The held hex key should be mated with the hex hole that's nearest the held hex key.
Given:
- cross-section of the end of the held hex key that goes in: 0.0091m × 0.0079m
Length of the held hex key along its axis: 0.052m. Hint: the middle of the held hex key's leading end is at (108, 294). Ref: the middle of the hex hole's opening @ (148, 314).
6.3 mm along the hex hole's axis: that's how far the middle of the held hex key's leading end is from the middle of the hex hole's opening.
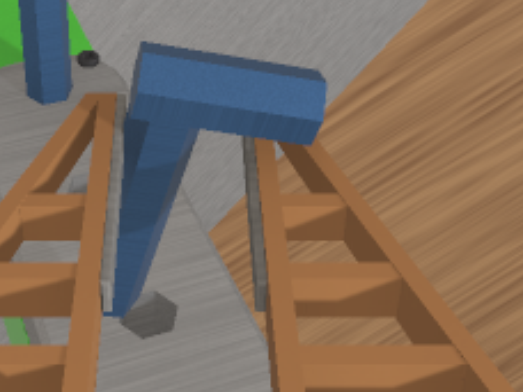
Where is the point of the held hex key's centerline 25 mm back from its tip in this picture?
(139, 198)
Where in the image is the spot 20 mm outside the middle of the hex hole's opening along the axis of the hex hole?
(148, 221)
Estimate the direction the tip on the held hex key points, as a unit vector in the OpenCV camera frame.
[-0.21, 0.66, 0.72]
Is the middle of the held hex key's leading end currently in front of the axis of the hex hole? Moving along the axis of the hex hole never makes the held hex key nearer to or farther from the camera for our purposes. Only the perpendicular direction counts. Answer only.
Yes
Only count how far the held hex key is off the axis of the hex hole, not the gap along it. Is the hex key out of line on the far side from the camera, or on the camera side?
On the camera side, 1 mm.
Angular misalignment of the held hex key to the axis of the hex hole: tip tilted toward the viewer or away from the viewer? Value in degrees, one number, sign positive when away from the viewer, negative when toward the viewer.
11
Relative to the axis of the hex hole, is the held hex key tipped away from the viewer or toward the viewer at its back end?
Toward
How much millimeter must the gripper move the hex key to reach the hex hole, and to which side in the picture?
6 mm to the right
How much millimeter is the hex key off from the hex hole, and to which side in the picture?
6 mm to the left
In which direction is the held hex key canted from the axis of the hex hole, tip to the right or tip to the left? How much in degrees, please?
10° left
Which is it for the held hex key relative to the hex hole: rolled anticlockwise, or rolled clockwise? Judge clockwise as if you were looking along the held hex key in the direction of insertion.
Clockwise
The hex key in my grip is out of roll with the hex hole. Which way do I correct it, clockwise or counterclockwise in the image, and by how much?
Counterclockwise, by 21°.
